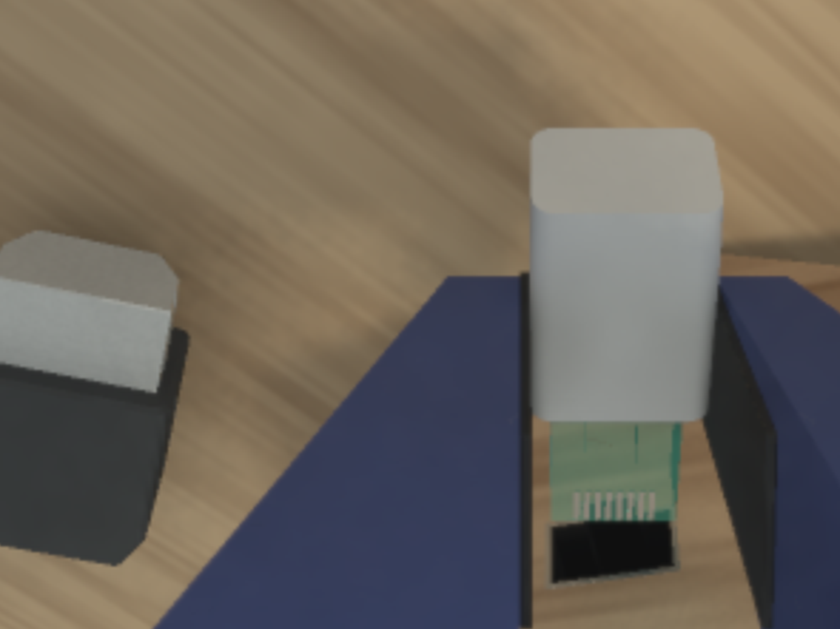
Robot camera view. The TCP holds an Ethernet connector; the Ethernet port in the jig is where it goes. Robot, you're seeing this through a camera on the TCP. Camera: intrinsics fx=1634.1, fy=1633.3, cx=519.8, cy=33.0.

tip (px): (611, 495)
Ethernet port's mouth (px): (611, 546)
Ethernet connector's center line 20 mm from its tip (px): (618, 335)
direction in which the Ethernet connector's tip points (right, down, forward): [0.00, 0.85, 0.52]
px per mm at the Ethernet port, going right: 10.4
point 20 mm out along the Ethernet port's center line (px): (567, 398)
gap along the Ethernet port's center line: 5.9 mm
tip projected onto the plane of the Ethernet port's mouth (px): (623, 537)
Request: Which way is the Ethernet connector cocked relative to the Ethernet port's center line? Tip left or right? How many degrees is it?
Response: 13° left
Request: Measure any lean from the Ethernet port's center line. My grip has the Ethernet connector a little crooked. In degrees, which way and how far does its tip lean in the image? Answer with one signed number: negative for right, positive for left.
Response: 13°
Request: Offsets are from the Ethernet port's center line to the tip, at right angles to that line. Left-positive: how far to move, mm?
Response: 1.4 mm
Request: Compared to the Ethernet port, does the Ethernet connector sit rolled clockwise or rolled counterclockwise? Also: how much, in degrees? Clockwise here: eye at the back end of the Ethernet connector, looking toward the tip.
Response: 1° counterclockwise
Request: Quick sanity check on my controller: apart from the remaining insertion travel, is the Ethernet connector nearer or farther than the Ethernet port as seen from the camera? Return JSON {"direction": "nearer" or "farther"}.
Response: {"direction": "farther"}
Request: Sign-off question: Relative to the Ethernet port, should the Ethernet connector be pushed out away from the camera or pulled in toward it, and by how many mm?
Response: In toward the camera, 0.7 mm
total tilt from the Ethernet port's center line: 13°
